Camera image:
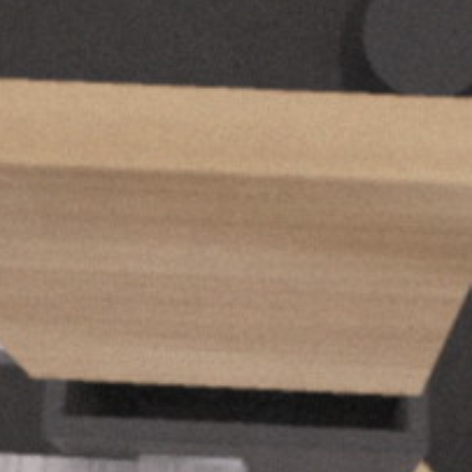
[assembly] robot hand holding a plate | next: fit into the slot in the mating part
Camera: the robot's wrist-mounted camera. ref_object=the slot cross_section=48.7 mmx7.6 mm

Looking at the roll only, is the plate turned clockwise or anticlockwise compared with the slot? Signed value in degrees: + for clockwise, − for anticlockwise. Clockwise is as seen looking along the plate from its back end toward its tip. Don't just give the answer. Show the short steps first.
Across its tip, its midline runs from (35, 351) to (419, 369)
Matched to the slot, that would run from (35, 351) to (419, 369)
So it's rolled about 0°
Answer: 0
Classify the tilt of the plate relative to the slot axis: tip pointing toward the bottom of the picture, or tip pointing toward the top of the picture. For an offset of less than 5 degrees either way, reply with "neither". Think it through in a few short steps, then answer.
Tip at (226, 360)
50 mm back along its center line: (195, 233)
If it were straight, that would be at (194, 234)
The difference has a component of 0.5 px toward the top of the picture
At about 11.06 px/mm, that's 0.5 / 11.06 = 0.0 mm
Its back end leans asin(0.0 / 50) = 0° that way
Answer: neither
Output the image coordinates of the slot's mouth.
(236, 396)
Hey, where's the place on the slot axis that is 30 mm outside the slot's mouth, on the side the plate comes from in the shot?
(224, 348)
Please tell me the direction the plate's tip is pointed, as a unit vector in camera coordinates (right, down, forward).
[0.01, 0.35, 0.94]
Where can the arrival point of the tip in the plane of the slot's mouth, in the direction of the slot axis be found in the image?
(236, 398)
